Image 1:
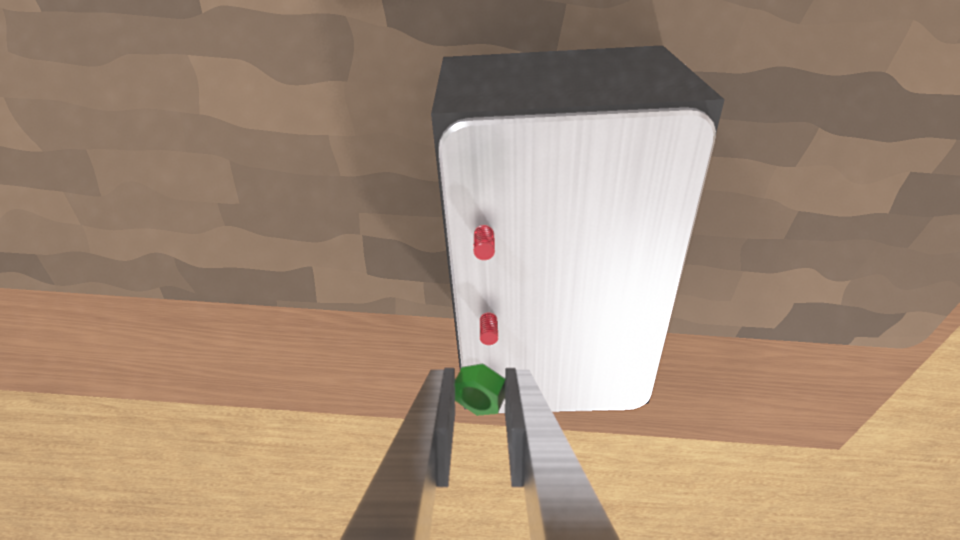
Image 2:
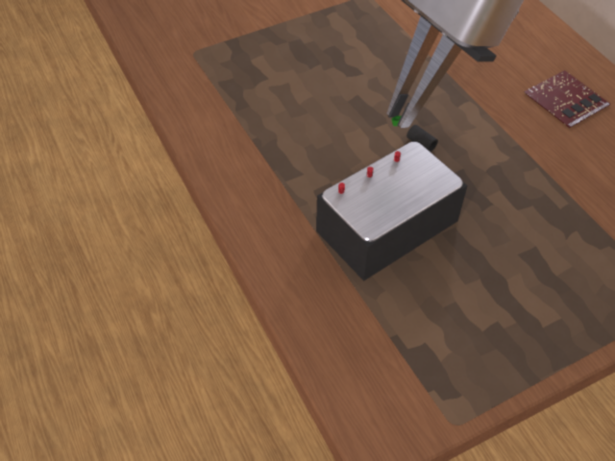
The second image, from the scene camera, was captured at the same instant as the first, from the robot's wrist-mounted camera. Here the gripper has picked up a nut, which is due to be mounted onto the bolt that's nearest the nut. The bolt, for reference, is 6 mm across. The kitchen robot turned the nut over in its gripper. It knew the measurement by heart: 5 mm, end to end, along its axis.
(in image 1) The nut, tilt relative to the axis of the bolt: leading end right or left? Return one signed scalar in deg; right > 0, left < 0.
22

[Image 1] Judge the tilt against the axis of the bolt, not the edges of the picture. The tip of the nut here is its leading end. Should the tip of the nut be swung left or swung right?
It should be swung left.

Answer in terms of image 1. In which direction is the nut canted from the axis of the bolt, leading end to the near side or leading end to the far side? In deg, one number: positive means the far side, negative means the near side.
0

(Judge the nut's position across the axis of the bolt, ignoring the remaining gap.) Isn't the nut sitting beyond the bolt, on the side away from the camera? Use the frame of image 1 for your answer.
Yes

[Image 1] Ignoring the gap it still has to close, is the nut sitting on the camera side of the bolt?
No
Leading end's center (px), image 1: (484, 380)
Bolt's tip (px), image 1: (484, 252)
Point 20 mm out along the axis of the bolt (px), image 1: (484, 301)
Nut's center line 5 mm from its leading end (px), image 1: (475, 398)
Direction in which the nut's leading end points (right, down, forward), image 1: [0.37, -0.57, 0.73]
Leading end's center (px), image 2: (398, 123)
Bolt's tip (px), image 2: (397, 153)
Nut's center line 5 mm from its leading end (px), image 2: (397, 118)
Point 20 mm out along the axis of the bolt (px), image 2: (400, 137)
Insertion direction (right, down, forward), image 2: [-0.01, 0.62, 0.79]
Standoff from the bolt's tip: 39.4 mm
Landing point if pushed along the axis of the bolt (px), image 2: (393, 155)
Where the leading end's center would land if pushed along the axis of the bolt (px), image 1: (483, 266)

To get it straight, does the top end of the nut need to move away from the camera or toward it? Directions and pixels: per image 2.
Toward

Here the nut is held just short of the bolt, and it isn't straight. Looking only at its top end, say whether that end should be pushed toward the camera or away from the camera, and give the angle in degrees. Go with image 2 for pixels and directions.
Toward the camera, 16°

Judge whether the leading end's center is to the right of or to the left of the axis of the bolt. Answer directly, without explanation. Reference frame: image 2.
Left

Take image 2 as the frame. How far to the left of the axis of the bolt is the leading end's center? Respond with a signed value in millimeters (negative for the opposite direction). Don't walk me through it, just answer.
3.6
